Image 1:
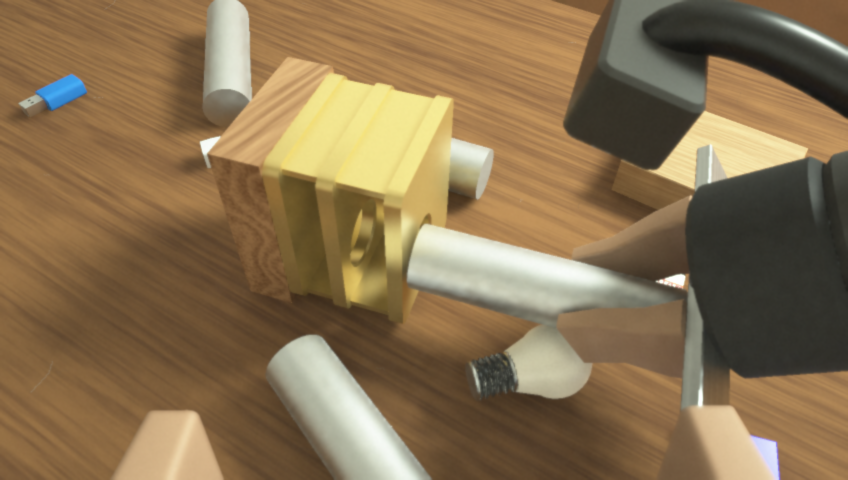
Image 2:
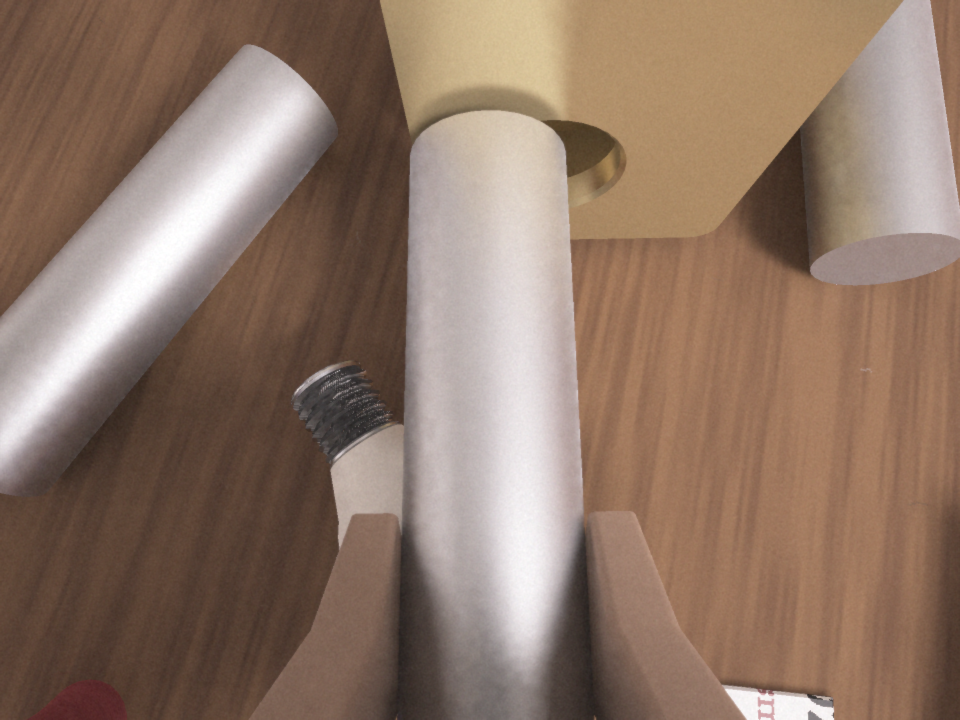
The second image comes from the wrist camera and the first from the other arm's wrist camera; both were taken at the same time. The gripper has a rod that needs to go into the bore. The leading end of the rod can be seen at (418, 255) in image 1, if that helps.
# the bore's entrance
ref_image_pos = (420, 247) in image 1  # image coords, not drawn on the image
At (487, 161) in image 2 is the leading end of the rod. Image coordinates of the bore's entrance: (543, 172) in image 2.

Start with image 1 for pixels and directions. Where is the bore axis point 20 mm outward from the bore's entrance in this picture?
(464, 259)
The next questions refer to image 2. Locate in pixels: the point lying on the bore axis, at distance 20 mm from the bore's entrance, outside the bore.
(547, 268)
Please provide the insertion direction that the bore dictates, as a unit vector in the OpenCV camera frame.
[-0.01, -0.97, 0.24]
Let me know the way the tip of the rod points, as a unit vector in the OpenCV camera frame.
[-0.01, -0.97, 0.24]
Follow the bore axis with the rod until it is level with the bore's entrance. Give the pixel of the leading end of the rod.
(487, 150)
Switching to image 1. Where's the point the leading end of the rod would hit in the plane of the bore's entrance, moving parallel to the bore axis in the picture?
(412, 254)
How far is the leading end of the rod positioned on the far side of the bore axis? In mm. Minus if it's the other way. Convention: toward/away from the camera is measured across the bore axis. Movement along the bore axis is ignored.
-12.7
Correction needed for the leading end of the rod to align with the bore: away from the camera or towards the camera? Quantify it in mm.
Away, 12.7 mm
